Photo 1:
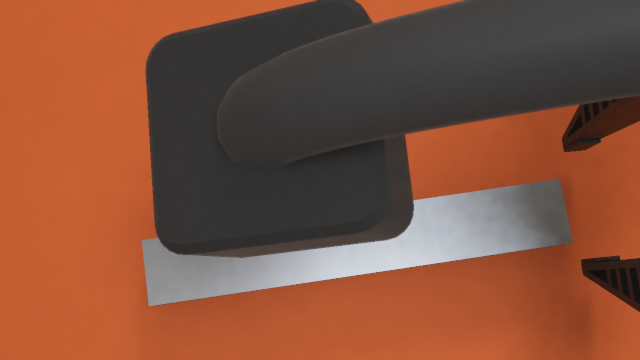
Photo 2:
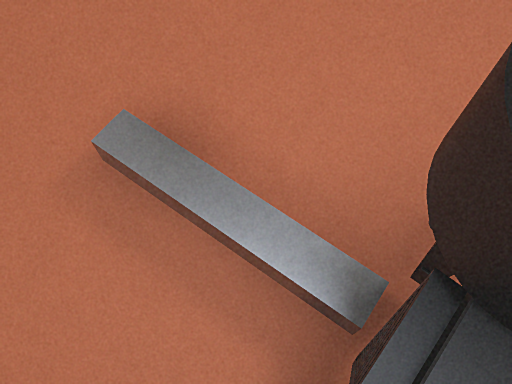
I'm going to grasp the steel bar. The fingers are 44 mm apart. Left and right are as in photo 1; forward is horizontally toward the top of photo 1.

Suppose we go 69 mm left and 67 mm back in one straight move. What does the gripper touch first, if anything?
The steel bar
